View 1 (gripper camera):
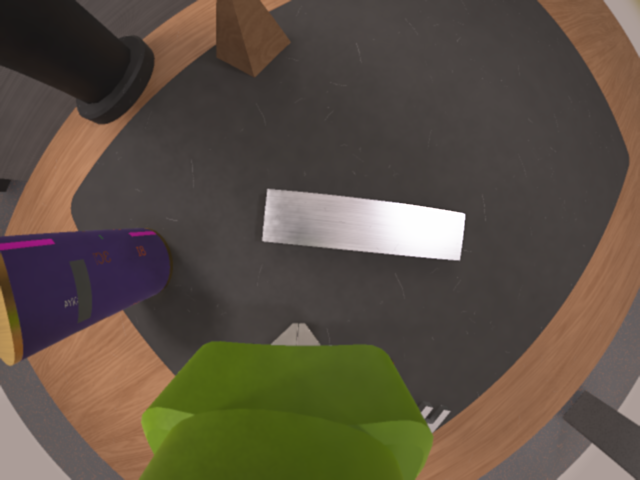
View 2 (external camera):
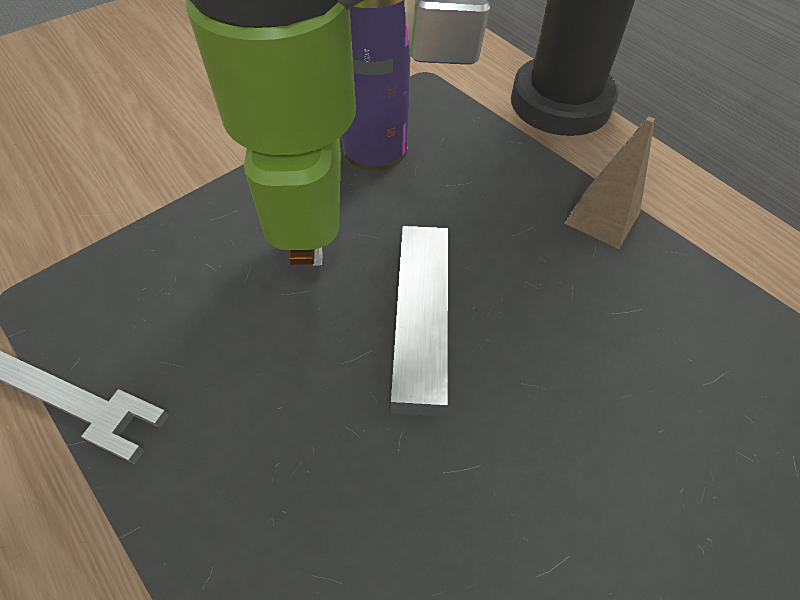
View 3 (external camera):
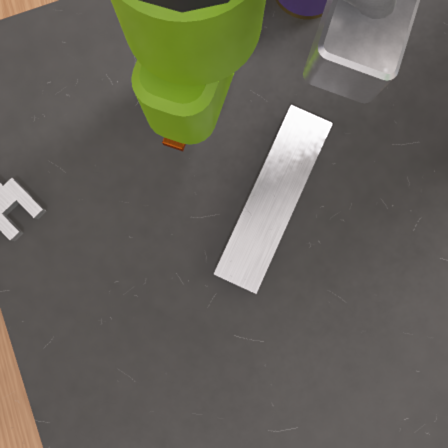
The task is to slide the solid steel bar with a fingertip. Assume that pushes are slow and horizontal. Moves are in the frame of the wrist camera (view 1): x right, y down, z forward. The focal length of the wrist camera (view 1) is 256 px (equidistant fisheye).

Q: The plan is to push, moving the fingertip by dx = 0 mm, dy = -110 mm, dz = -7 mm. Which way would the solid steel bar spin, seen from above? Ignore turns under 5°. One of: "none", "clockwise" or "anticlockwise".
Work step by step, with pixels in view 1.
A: The push goes from [299, 327] to [297, 161].
In view 1, it goes mostly up.
The center of mass is at [369, 225].
The push's line passes left of the center of mass.
Pushing up, left of the center of mass, turns it clockwise.
Answer: clockwise
